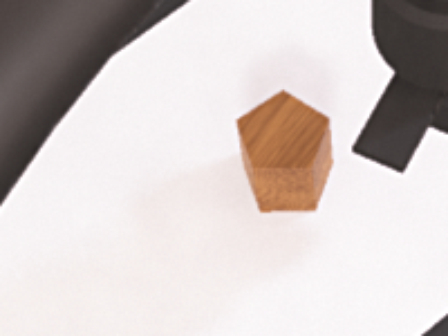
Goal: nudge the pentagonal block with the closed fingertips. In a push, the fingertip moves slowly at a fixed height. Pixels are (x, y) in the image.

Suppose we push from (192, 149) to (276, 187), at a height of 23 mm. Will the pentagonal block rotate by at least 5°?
Yes.
